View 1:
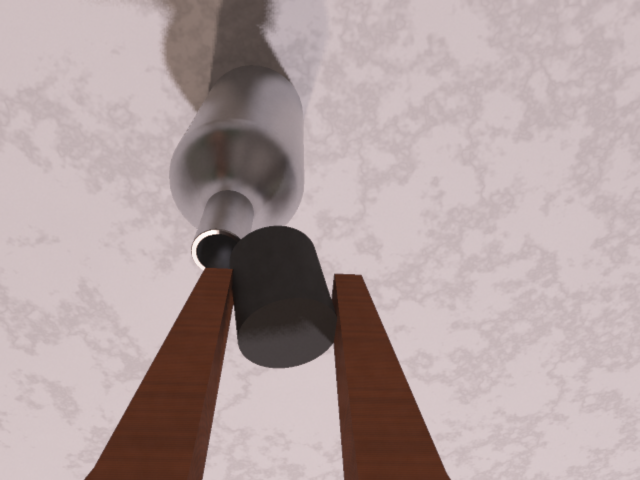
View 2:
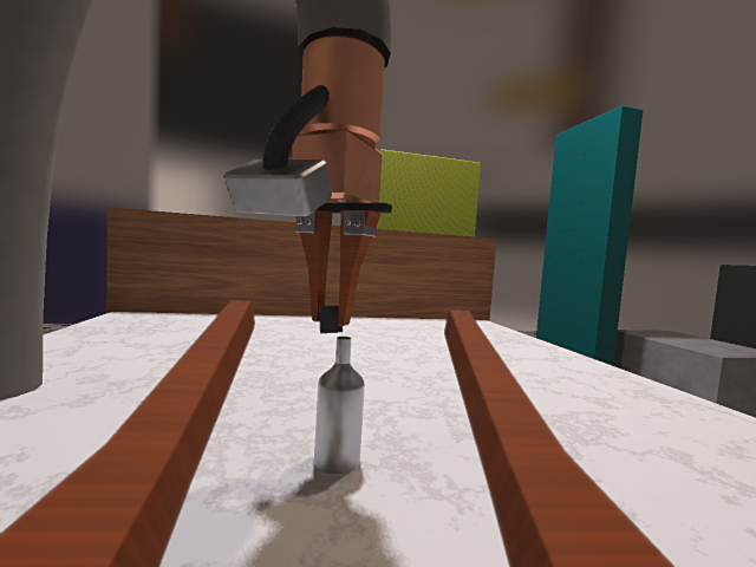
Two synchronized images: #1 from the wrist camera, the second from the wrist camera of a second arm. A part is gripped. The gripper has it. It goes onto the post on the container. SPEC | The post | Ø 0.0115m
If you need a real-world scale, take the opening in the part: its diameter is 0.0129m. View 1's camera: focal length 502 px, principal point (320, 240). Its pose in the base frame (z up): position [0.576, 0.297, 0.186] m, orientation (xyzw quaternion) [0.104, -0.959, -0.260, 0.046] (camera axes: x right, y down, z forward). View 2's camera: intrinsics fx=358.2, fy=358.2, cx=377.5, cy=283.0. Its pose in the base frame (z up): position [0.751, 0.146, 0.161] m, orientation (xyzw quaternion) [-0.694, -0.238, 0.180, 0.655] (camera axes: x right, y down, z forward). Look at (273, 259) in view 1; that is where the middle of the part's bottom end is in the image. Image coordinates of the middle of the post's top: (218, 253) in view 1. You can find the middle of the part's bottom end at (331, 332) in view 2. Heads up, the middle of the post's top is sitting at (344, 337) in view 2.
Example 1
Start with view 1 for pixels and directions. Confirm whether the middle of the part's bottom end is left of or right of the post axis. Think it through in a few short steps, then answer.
Leading end at (273, 259), post at (218, 253)
Gap along the axis ≈ 2.0 mm
Pushed straight on, it lands at (273, 254)
Its miss has a component of 54.2 px right
Scale that way ≈ 4.88 px/mm
Offset = 54.2 / 4.88 = 11.1 mm
Answer: Right

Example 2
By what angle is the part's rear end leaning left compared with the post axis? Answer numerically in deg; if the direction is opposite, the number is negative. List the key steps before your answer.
Leading end at (273, 259)
20 mm back along its center line: (288, 333)
If it were straight, that would be at (267, 323)
The difference has a component of 22.8 px right
At about 5.81 px/mm, that's 22.8 / 5.81 = 3.9 mm
Its rear end leans asin(3.9 / 20) = 11° that way, so its leading end points left
Answer: -11

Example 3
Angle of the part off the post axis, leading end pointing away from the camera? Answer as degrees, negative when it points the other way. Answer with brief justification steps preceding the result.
Leading end at (273, 259)
20 mm back along its center line: (288, 333)
If it were straight, that would be at (267, 323)
The difference has a component of 8.3 px farther from the camera
At about 4.53 px/mm, that's 8.3 / 4.53 = 1.8 mm
Its rear end leans asin(1.8 / 20) = 5° that way, so its leading end points closer to the camera
Answer: -5

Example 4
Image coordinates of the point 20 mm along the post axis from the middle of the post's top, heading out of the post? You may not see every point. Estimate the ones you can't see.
(202, 315)

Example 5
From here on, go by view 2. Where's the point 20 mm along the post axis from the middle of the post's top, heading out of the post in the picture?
(345, 311)

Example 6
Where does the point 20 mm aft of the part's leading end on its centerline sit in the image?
(330, 307)

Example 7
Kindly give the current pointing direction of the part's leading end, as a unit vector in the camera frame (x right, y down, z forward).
[0.05, 0.99, -0.11]

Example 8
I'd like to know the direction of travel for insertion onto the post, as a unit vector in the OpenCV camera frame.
[-0.06, 1.00, 0.08]

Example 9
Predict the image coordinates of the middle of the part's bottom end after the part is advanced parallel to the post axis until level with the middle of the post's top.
(331, 335)

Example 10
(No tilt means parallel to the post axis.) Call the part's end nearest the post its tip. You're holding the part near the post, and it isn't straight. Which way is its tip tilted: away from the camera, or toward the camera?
toward

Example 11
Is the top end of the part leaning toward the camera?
No
